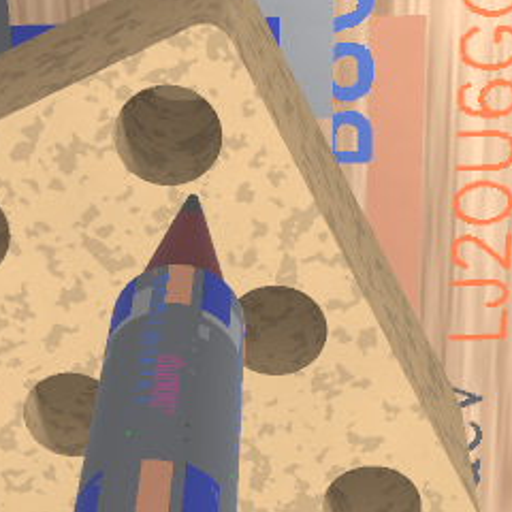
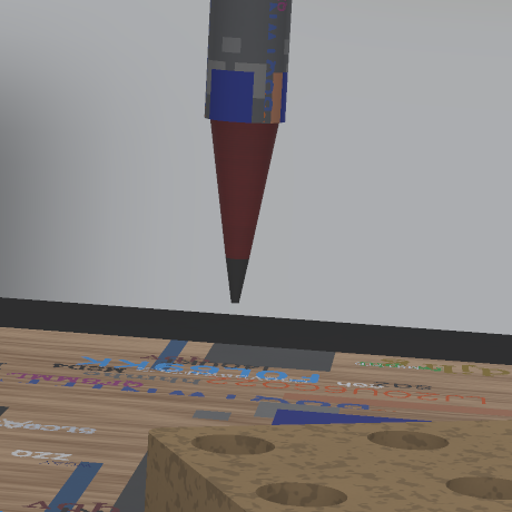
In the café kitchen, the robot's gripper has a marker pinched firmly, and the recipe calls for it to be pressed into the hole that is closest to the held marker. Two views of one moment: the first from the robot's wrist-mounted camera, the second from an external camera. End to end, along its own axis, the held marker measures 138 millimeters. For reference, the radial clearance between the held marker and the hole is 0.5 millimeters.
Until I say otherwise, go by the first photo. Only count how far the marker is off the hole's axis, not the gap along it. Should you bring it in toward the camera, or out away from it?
Out away from it
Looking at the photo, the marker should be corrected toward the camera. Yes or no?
No
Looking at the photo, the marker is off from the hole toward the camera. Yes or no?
Yes
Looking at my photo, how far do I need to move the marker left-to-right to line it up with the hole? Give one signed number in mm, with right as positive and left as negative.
-5.2 mm
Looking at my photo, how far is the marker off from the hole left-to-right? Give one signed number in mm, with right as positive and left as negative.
+5.2 mm
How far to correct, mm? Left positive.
5.2 mm
